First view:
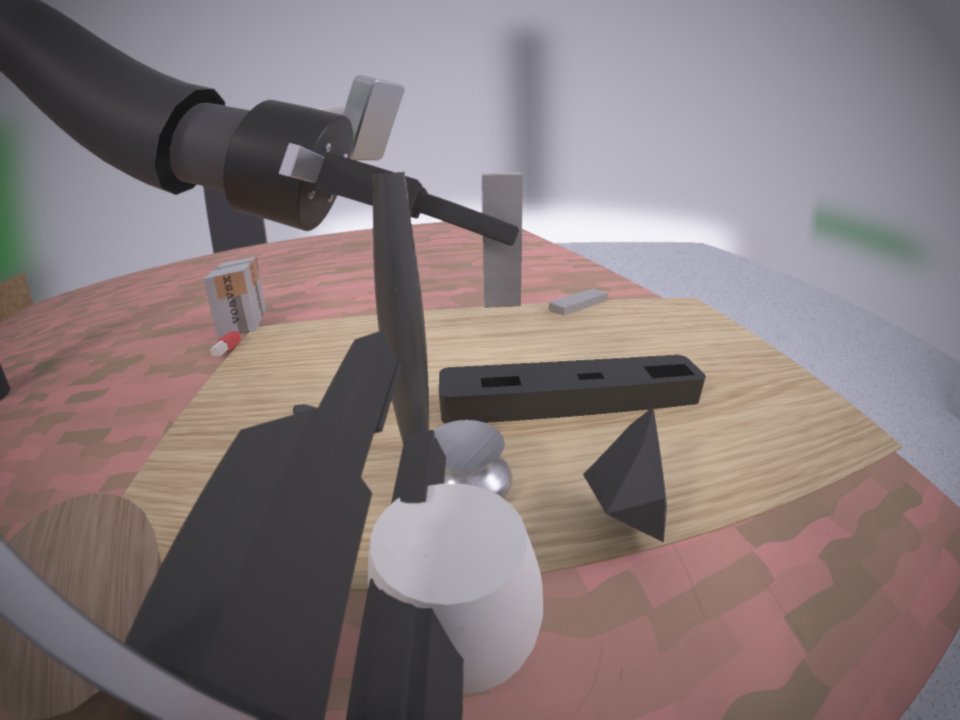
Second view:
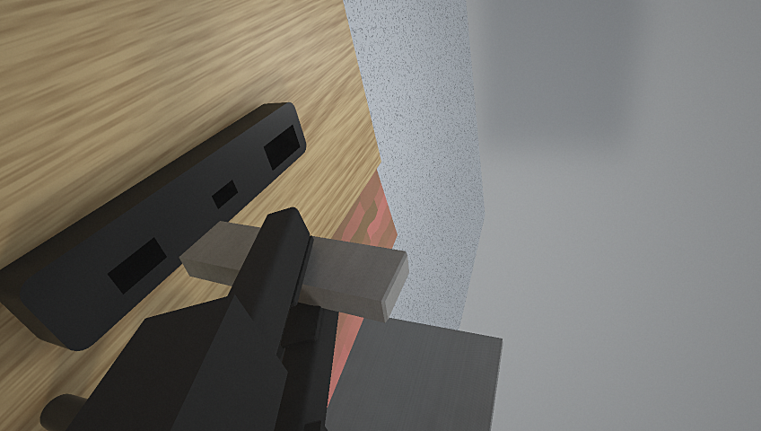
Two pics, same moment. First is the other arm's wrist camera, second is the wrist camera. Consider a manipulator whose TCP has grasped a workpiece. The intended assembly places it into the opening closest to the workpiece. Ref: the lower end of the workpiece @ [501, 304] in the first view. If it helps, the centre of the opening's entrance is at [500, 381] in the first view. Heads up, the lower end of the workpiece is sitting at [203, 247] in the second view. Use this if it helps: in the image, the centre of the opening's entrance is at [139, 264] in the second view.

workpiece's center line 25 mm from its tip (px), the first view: [501, 264]
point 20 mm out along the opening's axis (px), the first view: [500, 352]
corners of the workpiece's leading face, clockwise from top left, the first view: [484, 302], [517, 301], [519, 306], [485, 307]
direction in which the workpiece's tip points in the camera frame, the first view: [0.02, 0.86, 0.51]
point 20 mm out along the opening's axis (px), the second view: [171, 270]
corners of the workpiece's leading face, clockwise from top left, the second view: [179, 257], [217, 223], [224, 238], [188, 272]
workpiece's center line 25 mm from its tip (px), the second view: [257, 258]
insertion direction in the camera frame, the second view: [-0.91, -0.06, 0.40]
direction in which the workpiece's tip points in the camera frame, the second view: [-0.92, -0.12, 0.36]
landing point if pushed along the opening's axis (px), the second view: [126, 236]
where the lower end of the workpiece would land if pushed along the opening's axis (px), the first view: [501, 370]
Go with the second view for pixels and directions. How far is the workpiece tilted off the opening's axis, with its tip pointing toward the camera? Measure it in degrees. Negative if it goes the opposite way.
+3
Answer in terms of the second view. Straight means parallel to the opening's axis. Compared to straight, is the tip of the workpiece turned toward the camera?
Yes
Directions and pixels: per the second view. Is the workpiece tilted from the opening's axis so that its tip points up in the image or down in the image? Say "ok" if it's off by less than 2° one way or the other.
up
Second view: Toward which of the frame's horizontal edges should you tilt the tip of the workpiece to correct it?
Toward the bottom edge
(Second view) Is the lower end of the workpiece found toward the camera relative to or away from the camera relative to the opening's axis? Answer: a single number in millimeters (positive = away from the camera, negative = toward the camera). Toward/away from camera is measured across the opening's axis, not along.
-9
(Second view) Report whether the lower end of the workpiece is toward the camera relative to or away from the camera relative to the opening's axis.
toward
